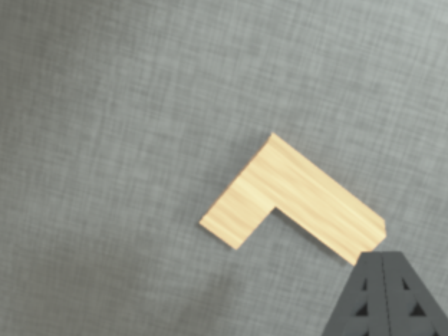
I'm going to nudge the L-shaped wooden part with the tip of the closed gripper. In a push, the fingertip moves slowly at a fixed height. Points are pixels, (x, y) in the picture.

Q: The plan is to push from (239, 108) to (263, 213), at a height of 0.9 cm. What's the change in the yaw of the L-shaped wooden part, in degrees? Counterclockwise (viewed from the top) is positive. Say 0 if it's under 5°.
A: 24
